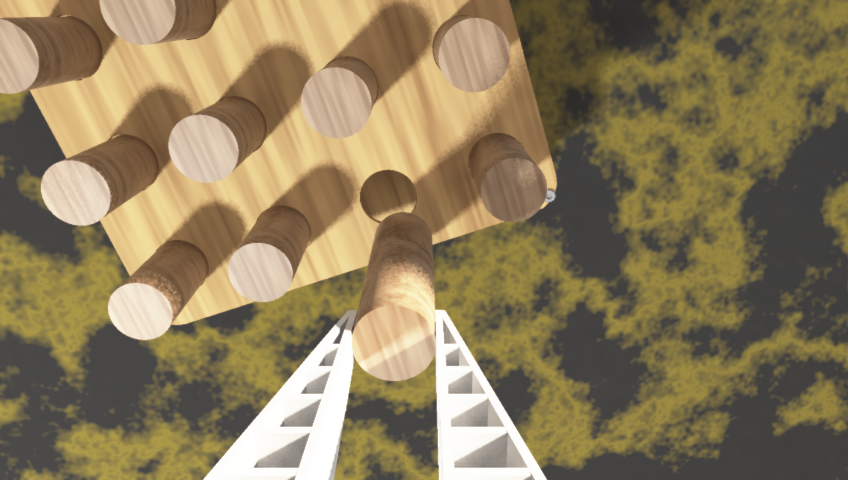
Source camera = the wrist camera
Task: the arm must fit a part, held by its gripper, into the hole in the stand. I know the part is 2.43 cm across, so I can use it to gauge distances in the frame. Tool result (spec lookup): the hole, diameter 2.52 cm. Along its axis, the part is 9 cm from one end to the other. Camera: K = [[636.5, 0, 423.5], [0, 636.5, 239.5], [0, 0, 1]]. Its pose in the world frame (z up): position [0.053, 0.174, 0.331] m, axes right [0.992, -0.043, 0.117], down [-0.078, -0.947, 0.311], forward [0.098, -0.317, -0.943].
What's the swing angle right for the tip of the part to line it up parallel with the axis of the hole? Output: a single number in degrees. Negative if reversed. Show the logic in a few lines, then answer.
Tip at (403, 239)
50 mm back along its center line: (399, 287)
If it were straight, that would be at (402, 289)
The difference has a component of 3.6 px left
At about 2.89 px/mm, that's 3.6 / 2.89 = 1.2 mm
Its back end leans asin(1.2 / 50) = 1° that way, so its tip points right
Final answer: -1
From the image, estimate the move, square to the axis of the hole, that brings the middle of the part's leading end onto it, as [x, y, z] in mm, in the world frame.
[-6.0, 13.3, -0.2]
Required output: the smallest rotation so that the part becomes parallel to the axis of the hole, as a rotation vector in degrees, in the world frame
[1, 1, 0]
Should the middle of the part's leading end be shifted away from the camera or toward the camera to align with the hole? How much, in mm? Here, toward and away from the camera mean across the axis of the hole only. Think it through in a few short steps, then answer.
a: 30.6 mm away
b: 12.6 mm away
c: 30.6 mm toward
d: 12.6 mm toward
Tip at (403, 239), hole at (388, 197)
Gap along the axis ≈ 18.4 mm
Pushed straight in, it lands at (403, 225)
Its miss has a component of 27.1 px away from the camera
Scale that way ≈ 2.15 px/mm
Offset = 27.1 / 2.15 = 12.6 mm
Final answer: d
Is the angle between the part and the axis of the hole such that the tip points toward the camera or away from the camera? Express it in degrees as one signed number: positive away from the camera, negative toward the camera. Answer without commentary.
1
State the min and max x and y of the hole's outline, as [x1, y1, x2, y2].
[359, 169, 417, 224]
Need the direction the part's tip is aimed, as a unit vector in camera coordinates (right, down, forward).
[0.00, -0.33, 0.94]
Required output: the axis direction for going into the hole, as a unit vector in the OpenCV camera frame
[-0.02, -0.34, 0.94]
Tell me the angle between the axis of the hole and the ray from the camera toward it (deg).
16
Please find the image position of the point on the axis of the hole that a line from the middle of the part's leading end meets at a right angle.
(387, 210)
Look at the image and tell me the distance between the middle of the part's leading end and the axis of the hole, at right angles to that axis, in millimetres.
14.6
